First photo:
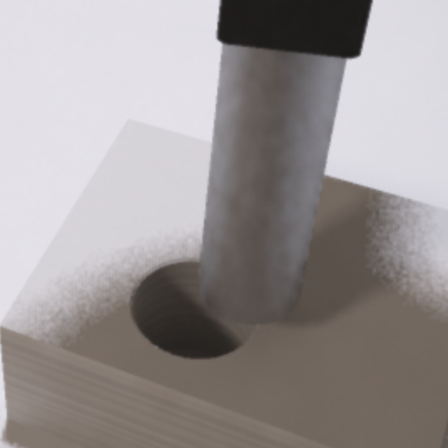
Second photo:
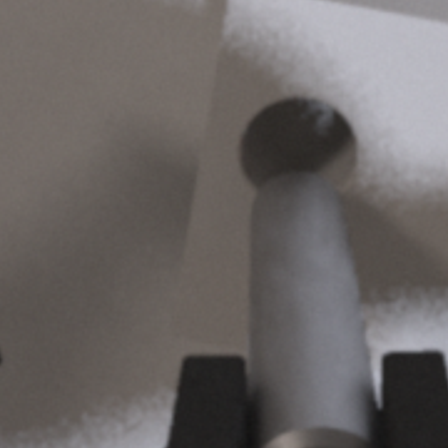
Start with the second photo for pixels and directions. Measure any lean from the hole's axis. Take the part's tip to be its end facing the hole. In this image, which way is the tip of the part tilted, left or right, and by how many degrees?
Left, 2 degrees
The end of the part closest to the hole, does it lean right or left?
It leans left.
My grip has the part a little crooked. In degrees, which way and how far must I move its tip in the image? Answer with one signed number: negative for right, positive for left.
-2°
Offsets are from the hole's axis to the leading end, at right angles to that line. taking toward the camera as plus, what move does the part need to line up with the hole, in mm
+6.8 mm
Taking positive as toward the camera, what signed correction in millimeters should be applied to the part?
+6.8 mm
